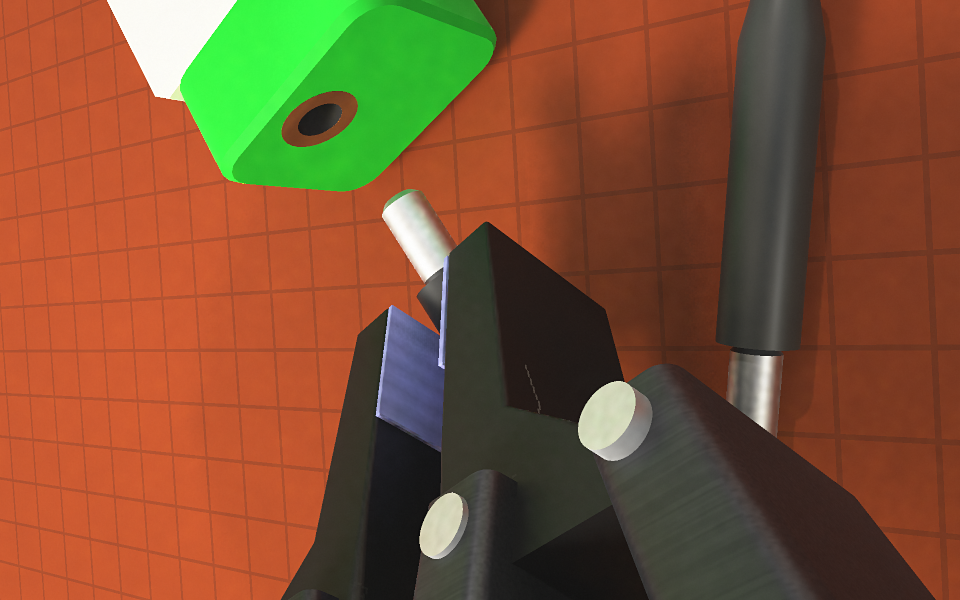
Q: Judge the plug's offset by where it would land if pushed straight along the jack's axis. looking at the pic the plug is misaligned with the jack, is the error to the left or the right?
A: to the right
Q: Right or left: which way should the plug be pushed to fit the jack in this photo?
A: It should be pushed to the left.
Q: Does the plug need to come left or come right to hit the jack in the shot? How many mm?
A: Left, 3 mm
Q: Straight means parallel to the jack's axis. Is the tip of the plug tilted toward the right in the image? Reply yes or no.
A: no
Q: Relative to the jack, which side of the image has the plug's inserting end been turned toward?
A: Left
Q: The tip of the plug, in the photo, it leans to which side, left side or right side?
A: left
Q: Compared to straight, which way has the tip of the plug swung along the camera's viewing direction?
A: Toward the camera
